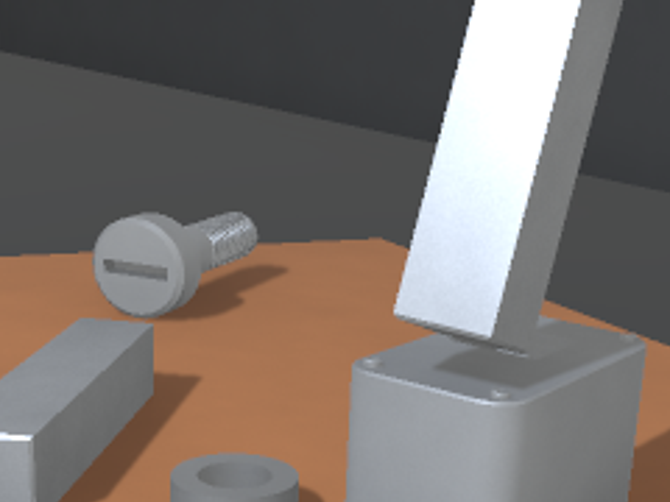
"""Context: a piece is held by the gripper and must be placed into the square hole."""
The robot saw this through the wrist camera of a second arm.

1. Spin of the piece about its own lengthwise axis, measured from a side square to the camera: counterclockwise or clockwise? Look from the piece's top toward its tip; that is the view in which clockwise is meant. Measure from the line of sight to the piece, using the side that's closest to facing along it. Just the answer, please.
clockwise
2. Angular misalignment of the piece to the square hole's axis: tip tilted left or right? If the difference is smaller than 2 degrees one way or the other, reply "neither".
left
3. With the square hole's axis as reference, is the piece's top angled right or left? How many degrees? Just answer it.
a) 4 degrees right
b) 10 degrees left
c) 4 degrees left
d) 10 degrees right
d
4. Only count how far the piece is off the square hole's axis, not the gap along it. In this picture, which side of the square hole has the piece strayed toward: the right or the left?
It has strayed toward the left.
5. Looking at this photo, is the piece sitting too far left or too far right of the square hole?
It's sitting too far left.
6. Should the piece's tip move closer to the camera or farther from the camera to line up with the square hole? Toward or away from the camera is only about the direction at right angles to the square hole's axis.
farther
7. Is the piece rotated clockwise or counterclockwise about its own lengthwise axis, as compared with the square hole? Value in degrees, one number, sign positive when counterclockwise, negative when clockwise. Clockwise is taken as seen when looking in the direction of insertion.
5
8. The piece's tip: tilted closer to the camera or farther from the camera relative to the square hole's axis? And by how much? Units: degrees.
closer, 17 degrees
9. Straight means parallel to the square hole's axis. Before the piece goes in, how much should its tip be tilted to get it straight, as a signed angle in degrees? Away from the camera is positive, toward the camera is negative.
+17°
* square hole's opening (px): (515, 340)
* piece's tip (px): (462, 337)
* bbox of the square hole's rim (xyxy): [448, 322, 581, 359]
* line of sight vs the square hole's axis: 75 degrees
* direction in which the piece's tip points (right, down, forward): [-0.26, 0.97, 0.04]
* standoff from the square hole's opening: 9.7 mm
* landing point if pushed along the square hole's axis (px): (458, 381)
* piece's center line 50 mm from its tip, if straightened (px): (480, 92)
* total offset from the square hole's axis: 40.0 mm
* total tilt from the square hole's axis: 20 degrees
